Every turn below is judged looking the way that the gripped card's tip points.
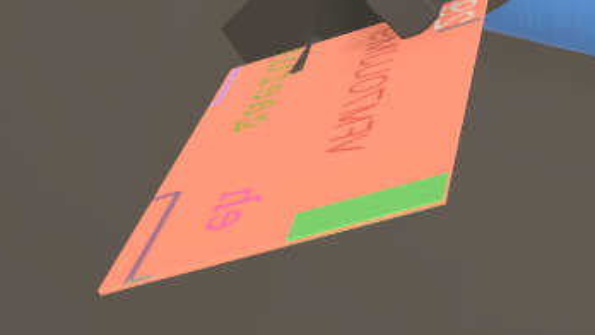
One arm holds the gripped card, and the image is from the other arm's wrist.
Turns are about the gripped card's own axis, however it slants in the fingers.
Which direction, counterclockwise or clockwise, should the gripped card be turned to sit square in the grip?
clockwise
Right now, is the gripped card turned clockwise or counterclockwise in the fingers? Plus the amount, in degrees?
counterclockwise, 26 degrees
